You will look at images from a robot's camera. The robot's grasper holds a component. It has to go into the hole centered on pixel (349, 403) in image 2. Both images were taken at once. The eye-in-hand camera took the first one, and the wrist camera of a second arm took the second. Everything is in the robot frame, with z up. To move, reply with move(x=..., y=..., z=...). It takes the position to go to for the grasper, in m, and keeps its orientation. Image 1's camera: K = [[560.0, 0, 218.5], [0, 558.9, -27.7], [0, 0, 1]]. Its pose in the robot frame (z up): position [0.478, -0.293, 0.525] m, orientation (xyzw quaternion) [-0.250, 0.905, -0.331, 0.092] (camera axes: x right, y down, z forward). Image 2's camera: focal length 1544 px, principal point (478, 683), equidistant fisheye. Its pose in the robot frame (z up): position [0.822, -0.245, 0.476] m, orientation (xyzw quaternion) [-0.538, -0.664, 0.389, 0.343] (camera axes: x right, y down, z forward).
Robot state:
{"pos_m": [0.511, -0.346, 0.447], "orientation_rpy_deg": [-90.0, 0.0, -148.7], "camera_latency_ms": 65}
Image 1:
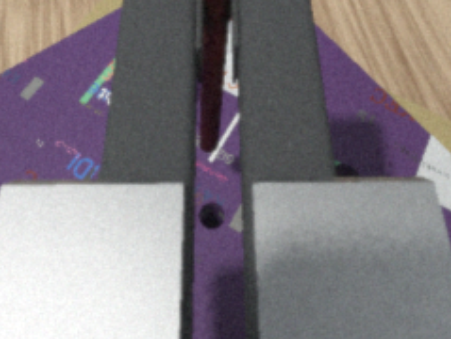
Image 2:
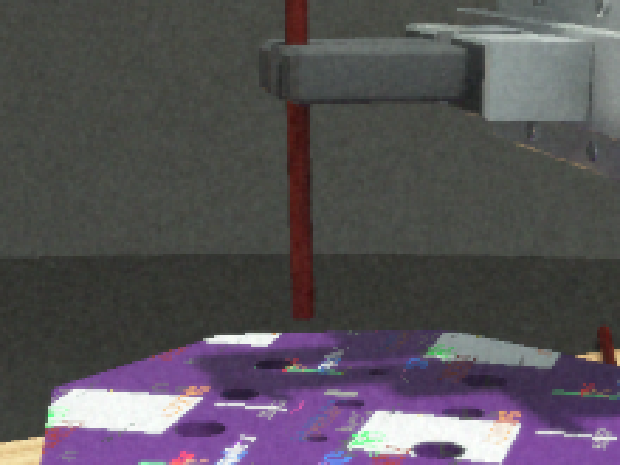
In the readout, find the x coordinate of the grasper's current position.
0.511 m
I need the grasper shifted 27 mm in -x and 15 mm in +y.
move(x=0.484, y=-0.331, z=0.447)
